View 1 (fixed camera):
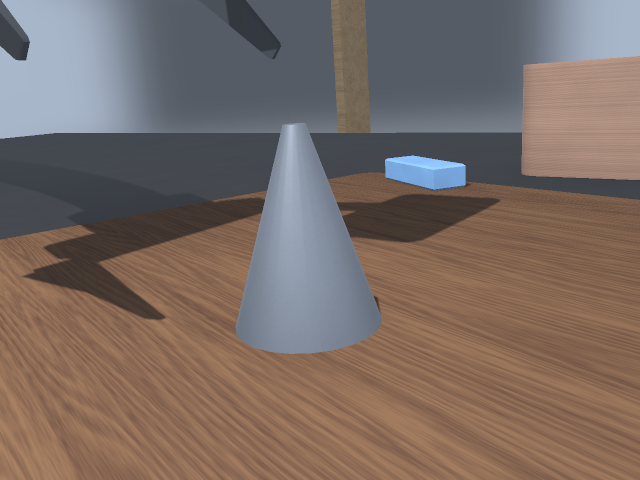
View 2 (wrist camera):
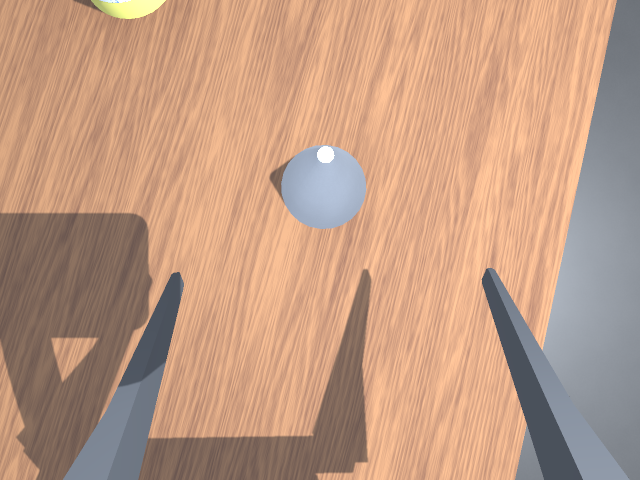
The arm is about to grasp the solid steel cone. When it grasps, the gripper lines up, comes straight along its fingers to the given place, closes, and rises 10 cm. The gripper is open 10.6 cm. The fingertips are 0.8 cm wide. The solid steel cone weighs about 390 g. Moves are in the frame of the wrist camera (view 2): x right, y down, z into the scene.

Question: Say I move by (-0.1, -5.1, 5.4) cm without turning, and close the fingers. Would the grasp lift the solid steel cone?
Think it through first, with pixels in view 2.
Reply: Open fingertips: (218, 162) and (436, 160)
Their height above the table: 4.2 cm
Way in: clear.
The fingers overlap it by 1.7 cm from their tips.
Width at the pads: 2.4 cm
Once gripped, the pads press on it about 20° from head-on.
Weight: about 390 g
Center of mass: (324, 179)
The pads can hold that.
Answer: Yes.

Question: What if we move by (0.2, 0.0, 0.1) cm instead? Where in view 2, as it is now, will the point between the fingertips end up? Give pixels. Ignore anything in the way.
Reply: (340, 275)

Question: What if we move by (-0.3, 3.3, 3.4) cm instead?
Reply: (324, 343)

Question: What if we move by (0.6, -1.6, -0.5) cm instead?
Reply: (351, 229)

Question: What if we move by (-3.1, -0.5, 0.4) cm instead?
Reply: (247, 260)

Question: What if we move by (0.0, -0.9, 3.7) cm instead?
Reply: (330, 248)

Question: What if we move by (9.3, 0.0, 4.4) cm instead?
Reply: (533, 267)

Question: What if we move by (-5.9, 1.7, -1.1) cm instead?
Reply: (150, 332)
